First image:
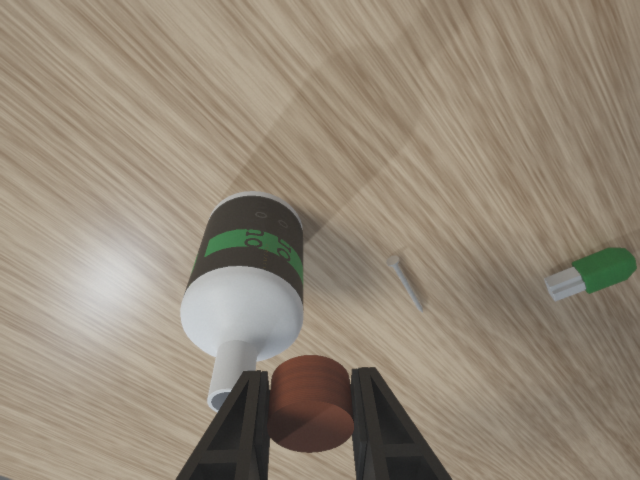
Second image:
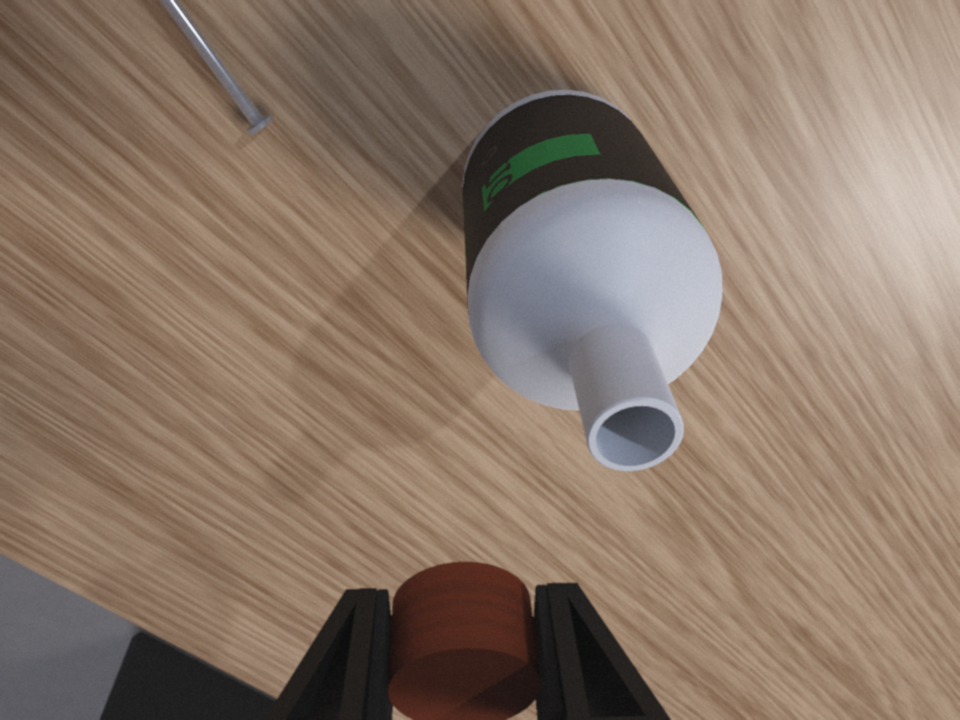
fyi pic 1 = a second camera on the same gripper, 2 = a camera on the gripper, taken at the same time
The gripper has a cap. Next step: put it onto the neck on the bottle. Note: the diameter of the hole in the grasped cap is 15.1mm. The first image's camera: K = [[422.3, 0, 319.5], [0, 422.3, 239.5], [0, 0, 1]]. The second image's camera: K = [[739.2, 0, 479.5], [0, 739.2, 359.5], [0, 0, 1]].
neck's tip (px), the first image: (229, 402)
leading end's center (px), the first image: (310, 380)
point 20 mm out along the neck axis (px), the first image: (218, 472)
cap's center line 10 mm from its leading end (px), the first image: (310, 417)
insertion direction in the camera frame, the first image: [-0.04, -0.58, 0.81]
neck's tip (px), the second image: (635, 436)
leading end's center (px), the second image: (461, 603)
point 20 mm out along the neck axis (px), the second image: (672, 553)
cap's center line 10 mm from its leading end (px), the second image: (464, 670)
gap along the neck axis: 9.3 mm
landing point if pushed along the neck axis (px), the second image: (460, 551)
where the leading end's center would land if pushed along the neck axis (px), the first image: (309, 351)

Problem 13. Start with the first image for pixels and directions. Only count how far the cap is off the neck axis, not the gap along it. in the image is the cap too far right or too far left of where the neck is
too far right

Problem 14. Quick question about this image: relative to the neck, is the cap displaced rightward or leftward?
It's displaced rightward.

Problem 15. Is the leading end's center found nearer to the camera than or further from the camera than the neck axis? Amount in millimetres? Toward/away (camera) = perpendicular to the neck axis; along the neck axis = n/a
nearer, 24.8 mm

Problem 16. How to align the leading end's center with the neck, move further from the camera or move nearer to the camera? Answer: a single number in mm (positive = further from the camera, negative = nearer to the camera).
24.8

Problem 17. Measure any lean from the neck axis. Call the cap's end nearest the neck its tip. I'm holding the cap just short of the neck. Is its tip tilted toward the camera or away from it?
Away from the camera.

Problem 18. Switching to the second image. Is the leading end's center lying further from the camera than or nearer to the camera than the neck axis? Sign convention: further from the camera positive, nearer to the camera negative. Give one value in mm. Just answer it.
18.3

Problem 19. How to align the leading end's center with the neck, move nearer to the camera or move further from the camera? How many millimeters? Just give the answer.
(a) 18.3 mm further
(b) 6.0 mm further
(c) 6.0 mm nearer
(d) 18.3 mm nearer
d
